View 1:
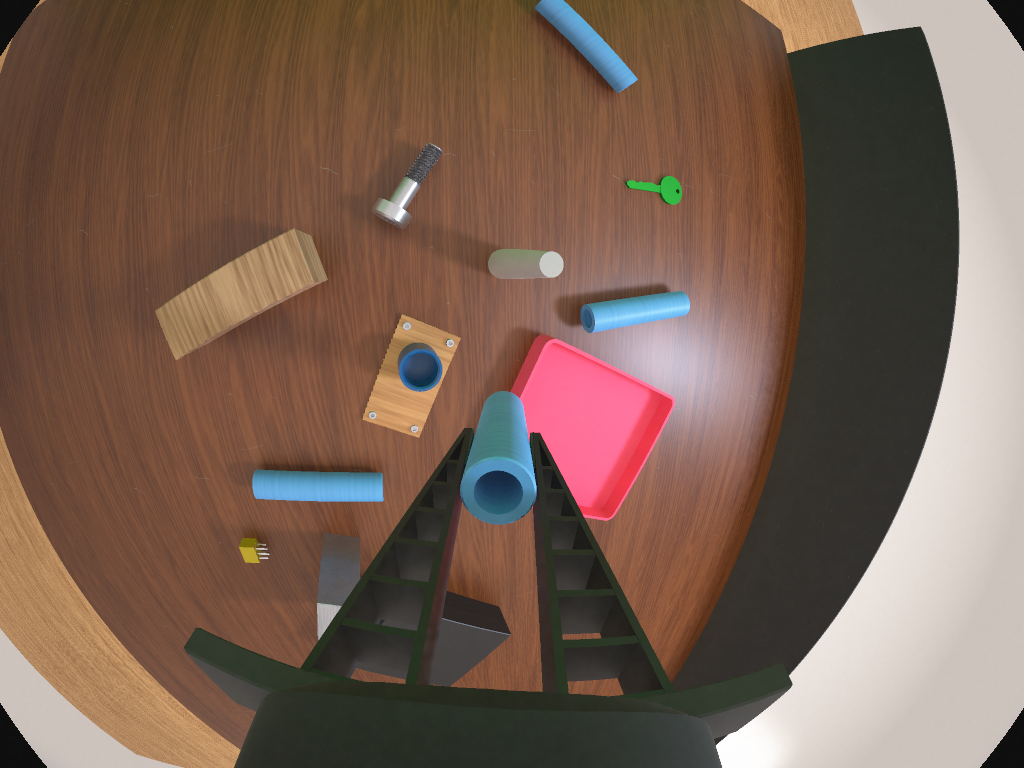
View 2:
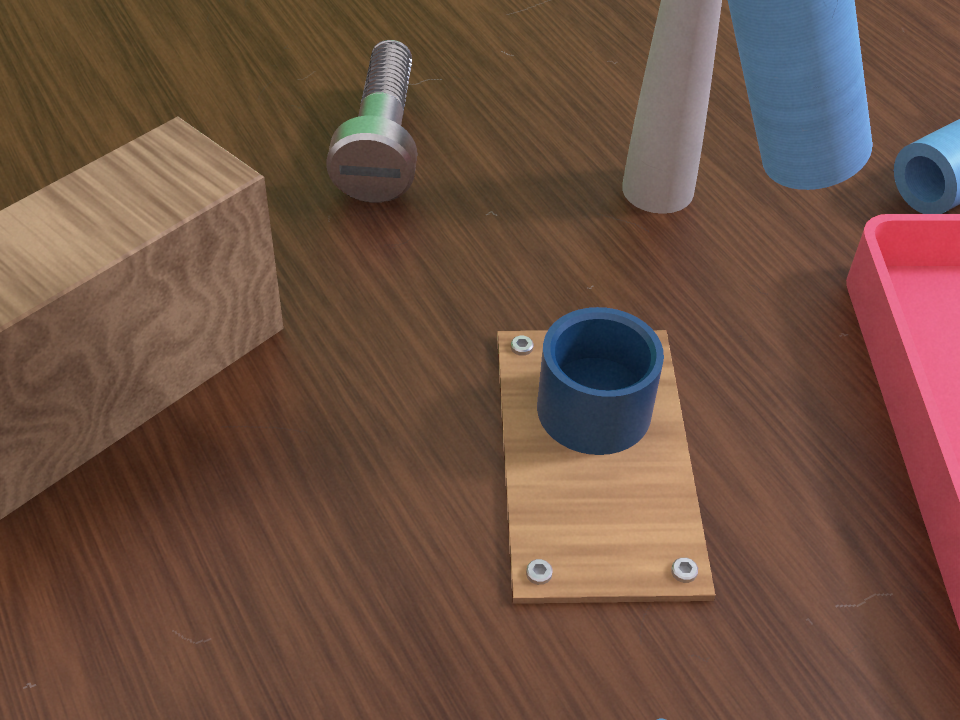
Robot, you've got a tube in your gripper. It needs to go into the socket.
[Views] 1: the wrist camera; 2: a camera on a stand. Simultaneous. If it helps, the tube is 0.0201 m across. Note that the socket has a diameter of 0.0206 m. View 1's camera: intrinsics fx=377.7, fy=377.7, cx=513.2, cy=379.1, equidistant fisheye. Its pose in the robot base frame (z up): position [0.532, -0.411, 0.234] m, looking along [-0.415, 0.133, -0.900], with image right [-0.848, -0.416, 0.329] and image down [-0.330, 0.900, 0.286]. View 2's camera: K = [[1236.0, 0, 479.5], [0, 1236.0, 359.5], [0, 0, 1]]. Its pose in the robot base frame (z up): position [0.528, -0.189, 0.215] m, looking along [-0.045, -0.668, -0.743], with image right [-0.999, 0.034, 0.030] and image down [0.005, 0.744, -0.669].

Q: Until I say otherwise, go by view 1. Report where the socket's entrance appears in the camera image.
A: (420, 370)
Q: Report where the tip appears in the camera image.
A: (503, 411)
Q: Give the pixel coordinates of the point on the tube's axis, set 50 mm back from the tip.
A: (501, 444)
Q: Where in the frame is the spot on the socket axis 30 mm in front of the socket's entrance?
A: (426, 386)
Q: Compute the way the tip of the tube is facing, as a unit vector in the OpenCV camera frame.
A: [-0.01, -0.16, 0.99]
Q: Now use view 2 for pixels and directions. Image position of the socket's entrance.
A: (603, 350)
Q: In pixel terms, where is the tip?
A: (816, 151)
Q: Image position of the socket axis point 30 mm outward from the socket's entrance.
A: (619, 246)
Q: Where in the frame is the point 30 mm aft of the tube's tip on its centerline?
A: (794, 21)
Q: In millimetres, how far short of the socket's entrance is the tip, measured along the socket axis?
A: 49 mm
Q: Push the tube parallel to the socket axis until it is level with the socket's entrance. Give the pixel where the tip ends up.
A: (764, 330)
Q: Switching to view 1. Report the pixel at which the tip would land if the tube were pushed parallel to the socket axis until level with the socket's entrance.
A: (478, 382)
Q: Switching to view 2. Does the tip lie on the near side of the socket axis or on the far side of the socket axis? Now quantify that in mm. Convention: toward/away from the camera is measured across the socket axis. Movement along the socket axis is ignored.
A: far side, 16 mm
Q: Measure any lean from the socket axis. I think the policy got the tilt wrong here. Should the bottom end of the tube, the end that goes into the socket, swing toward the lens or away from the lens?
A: toward
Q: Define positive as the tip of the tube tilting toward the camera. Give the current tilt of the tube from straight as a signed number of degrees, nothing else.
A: -7
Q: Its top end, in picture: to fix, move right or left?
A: right
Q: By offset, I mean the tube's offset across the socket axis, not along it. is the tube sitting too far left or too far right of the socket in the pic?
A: too far right
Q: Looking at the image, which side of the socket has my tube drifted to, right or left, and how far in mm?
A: Right, 32 mm
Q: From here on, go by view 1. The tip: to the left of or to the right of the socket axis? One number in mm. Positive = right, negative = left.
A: 35
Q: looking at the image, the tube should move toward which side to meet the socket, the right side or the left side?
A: the left side
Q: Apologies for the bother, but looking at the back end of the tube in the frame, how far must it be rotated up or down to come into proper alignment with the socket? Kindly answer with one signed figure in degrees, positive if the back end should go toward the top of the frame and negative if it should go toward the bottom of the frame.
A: -9°
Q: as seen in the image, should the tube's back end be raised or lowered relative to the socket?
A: it should be lowered.
